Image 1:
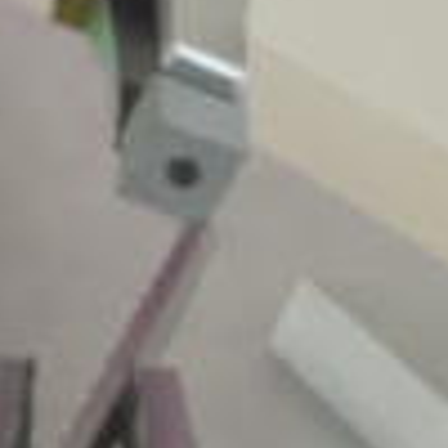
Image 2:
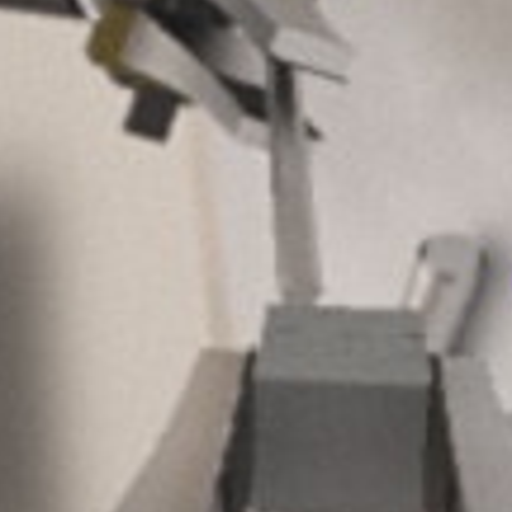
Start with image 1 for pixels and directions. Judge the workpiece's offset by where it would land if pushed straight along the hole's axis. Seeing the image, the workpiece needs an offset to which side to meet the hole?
The left
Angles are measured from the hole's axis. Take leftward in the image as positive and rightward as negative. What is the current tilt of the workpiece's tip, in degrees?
-13°
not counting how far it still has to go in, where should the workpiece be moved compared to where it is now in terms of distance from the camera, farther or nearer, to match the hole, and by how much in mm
farther, 6 mm
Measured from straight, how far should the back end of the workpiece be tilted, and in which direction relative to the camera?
13°, away from the camera
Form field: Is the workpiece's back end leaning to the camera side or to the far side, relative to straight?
The back end leans 13° to the camera side.
